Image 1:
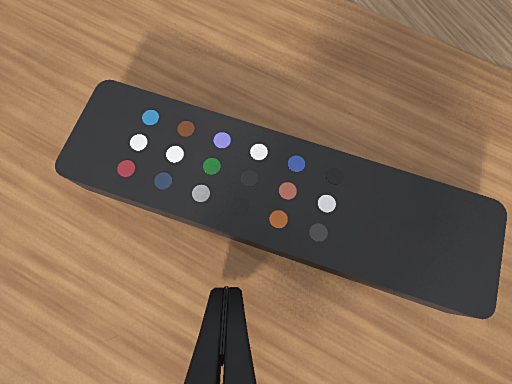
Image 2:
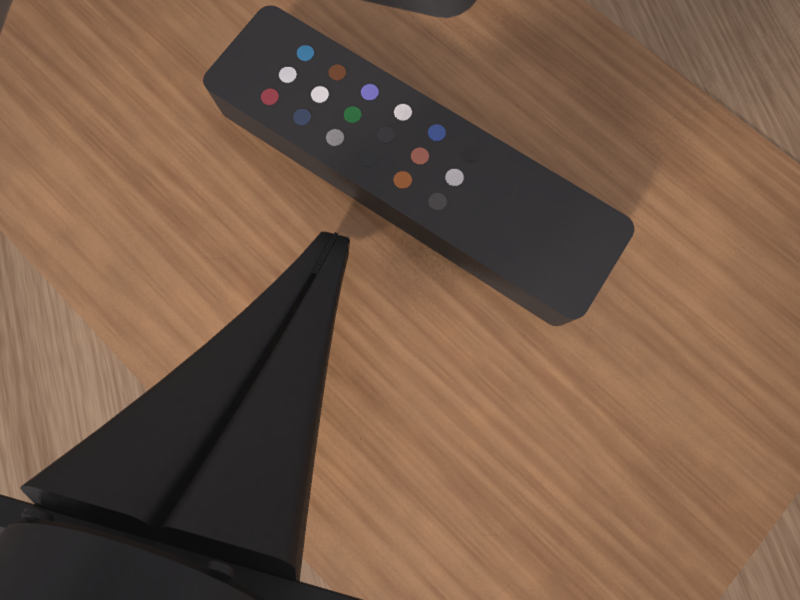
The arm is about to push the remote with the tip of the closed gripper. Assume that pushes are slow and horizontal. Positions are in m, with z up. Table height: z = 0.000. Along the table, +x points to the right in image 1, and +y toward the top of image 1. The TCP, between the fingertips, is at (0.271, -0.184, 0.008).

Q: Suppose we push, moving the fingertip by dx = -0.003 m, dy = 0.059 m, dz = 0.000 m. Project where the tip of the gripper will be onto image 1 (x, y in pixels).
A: (223, 153)

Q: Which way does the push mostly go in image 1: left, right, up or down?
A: up

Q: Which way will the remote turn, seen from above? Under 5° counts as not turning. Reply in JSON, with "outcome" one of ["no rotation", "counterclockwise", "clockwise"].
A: {"outcome": "clockwise"}
